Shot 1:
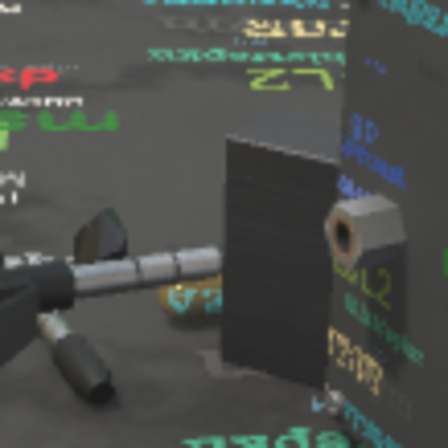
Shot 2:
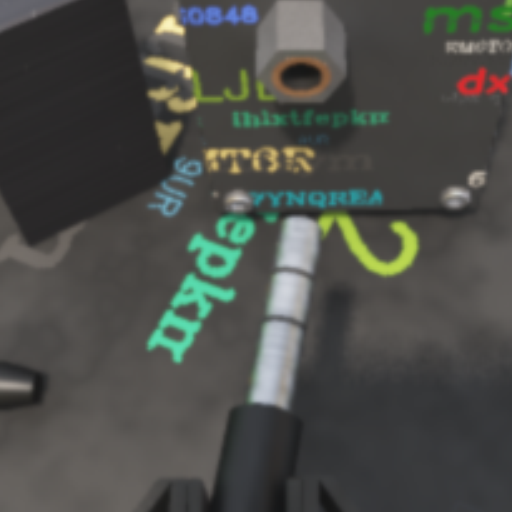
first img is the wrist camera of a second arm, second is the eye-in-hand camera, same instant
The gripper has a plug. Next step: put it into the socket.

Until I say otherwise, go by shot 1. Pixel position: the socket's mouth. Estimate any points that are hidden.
(343, 237)

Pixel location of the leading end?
(220, 261)

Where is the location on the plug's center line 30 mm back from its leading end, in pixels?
(67, 284)

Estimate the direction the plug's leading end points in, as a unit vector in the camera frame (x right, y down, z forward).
[0.89, -0.11, 0.45]

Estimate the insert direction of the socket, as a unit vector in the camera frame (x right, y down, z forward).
[0.80, -0.16, 0.58]

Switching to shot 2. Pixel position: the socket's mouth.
(301, 77)

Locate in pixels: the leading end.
(302, 224)

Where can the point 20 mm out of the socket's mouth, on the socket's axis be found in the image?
(302, 178)

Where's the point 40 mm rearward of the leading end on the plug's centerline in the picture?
(251, 495)

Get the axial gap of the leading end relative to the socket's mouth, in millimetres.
28.6 mm

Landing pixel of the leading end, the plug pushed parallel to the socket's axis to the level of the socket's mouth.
(301, 73)

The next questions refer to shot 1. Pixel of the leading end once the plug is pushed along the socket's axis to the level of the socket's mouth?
(343, 233)

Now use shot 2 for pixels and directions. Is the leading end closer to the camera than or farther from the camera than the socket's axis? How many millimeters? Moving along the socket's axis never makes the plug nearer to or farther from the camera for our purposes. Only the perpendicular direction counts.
closer, 0.8 mm

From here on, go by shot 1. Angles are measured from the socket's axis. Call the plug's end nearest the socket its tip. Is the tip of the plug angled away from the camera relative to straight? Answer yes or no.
no

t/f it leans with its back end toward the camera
false

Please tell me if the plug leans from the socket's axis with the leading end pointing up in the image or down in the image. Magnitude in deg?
down, 4 deg

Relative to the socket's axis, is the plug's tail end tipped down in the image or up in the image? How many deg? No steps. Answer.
up, 4 deg
